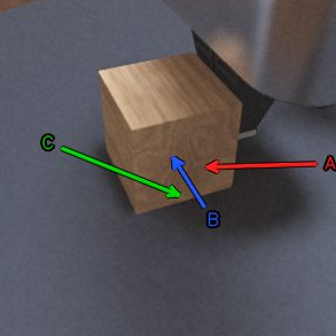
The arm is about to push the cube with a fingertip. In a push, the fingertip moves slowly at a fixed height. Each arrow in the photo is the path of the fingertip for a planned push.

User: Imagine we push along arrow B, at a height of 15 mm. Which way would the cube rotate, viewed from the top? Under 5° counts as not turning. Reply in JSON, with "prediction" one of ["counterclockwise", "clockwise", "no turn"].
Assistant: {"prediction": "no turn"}
